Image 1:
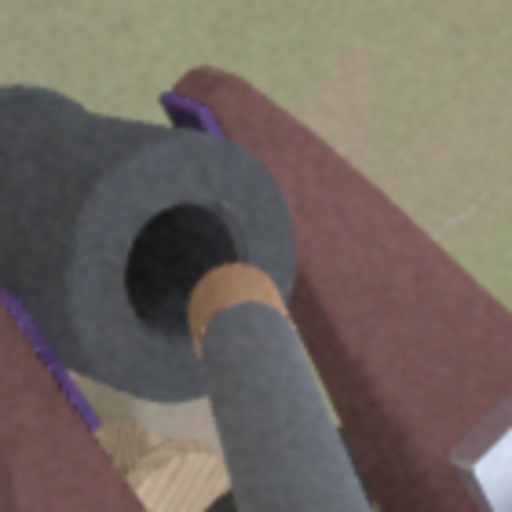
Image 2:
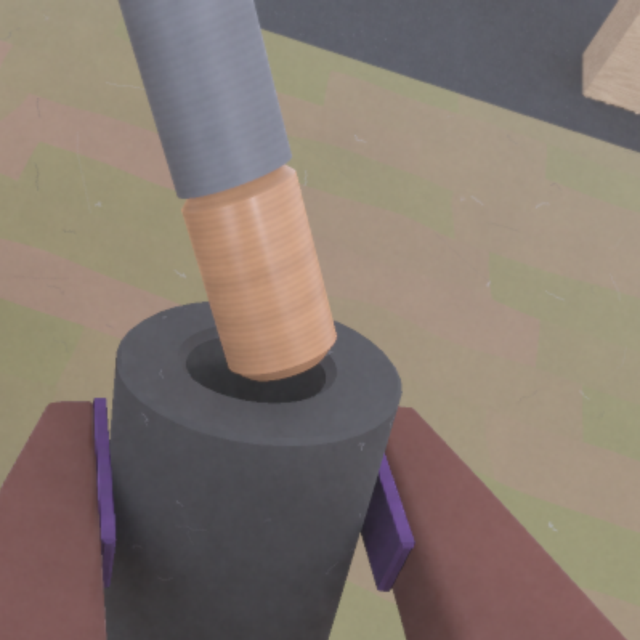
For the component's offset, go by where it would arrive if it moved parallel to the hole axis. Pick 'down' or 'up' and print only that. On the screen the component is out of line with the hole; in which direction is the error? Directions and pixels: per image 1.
down

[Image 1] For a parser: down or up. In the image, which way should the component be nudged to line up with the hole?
up

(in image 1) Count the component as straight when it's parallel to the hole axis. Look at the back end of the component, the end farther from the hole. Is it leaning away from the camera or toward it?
Toward it

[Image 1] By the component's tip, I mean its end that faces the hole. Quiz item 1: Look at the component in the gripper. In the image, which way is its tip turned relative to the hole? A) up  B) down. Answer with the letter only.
A

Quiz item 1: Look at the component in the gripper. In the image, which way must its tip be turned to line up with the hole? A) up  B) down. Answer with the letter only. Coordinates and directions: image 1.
B

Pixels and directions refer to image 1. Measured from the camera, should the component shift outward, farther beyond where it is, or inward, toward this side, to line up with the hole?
Inward

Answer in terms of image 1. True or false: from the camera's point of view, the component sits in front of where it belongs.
False

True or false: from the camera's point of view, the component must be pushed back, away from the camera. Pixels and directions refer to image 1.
False
